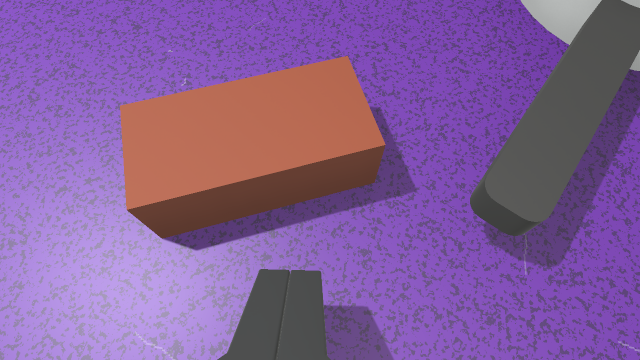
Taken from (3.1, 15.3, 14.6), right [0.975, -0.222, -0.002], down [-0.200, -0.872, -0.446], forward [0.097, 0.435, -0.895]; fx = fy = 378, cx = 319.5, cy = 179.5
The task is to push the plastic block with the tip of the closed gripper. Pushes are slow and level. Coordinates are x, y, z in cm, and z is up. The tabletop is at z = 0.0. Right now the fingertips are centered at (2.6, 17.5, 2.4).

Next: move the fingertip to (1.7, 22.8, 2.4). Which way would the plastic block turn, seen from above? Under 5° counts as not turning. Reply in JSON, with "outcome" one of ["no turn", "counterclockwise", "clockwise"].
{"outcome": "clockwise"}
